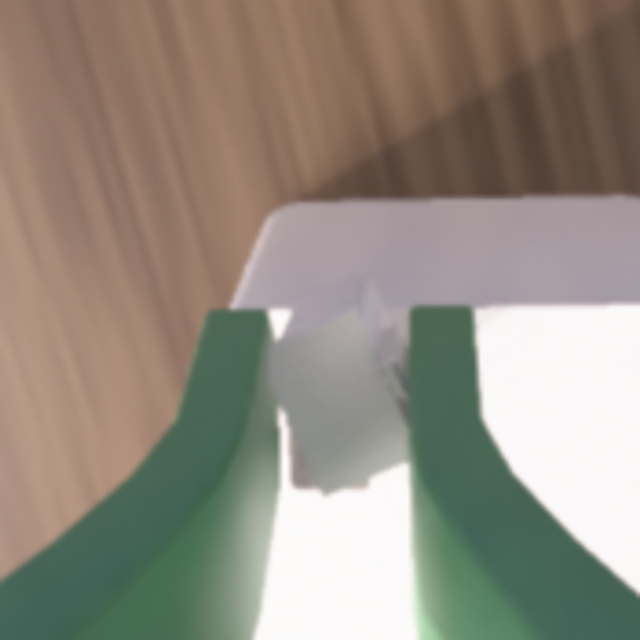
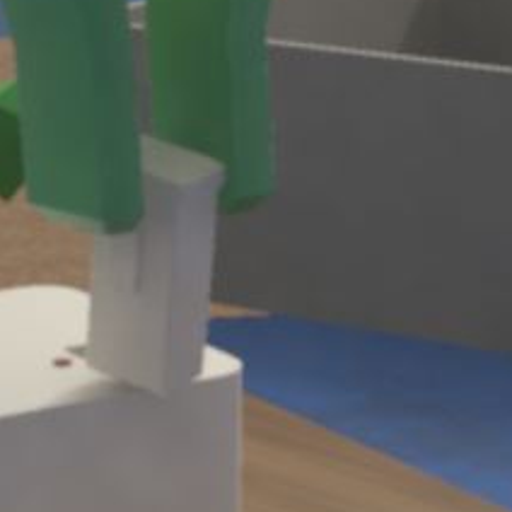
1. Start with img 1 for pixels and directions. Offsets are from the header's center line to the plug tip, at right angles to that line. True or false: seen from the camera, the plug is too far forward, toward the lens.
True

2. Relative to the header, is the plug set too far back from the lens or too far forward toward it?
Too far forward toward the lens, 11 mm.

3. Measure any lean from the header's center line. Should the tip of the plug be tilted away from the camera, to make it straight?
No

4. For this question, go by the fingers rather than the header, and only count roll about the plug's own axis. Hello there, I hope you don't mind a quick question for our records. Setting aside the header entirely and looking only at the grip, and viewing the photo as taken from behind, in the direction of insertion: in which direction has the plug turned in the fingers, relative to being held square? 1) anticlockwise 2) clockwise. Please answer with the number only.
1

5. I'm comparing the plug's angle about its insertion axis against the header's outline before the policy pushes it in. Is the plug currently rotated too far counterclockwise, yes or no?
Yes.

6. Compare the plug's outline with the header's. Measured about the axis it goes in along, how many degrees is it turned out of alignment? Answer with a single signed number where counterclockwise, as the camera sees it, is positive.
+22.2 degrees

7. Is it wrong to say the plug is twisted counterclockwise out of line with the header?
No
